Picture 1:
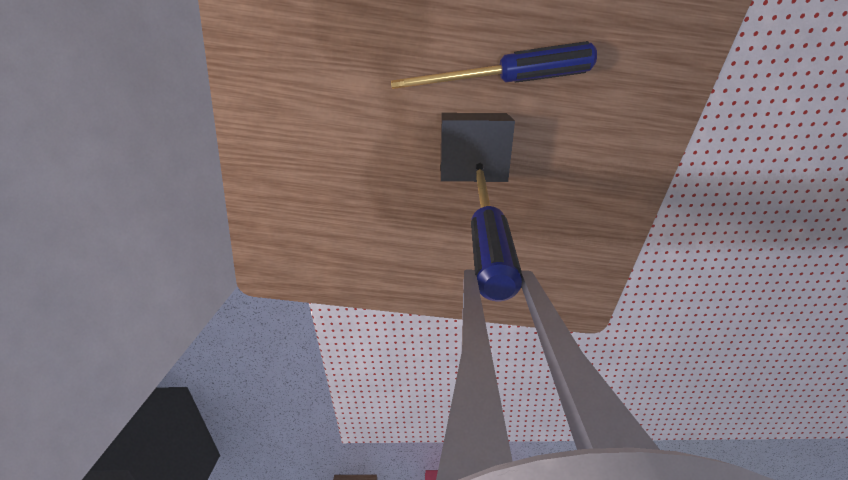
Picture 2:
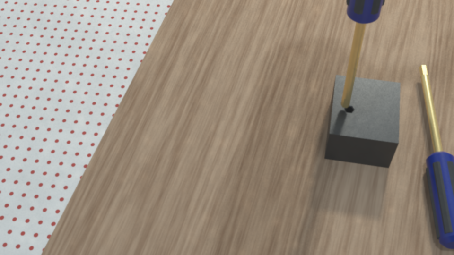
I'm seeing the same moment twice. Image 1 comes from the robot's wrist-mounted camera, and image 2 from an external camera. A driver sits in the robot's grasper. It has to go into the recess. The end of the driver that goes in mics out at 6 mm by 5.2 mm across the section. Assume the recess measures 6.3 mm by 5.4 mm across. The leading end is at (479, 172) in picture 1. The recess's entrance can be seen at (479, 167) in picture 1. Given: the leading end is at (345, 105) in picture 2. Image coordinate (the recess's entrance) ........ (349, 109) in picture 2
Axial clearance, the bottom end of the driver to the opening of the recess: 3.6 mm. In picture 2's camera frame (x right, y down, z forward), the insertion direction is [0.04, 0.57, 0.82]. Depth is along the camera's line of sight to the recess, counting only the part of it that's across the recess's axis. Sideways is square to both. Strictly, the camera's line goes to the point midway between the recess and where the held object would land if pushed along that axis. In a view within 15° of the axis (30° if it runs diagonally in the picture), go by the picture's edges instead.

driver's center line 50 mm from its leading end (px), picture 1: (484, 197)
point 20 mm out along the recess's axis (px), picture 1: (482, 175)
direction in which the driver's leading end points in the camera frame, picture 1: [0.07, -0.48, 0.88]
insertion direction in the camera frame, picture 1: [0.02, -0.46, 0.89]
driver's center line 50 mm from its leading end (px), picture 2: (354, 55)
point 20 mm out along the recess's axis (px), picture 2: (353, 91)
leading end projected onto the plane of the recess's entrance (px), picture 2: (344, 108)
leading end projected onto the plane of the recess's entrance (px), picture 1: (479, 171)

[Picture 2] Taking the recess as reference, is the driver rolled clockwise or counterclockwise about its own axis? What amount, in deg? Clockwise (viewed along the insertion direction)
Can't tell exactly from this view: somewhere between 26° clockwise and 5° counterclockwise. A closer look or another angle would help.

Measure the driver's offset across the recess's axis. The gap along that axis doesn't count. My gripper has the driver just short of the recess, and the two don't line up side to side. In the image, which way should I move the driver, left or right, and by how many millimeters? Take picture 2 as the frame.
Right, 3.5 mm

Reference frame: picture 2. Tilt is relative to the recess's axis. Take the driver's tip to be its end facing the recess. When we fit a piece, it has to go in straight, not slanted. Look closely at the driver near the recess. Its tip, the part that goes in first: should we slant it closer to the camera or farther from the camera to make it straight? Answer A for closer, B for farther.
B

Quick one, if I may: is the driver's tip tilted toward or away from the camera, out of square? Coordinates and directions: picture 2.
Toward

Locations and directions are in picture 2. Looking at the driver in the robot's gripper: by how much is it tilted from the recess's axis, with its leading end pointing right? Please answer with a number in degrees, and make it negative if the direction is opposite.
1
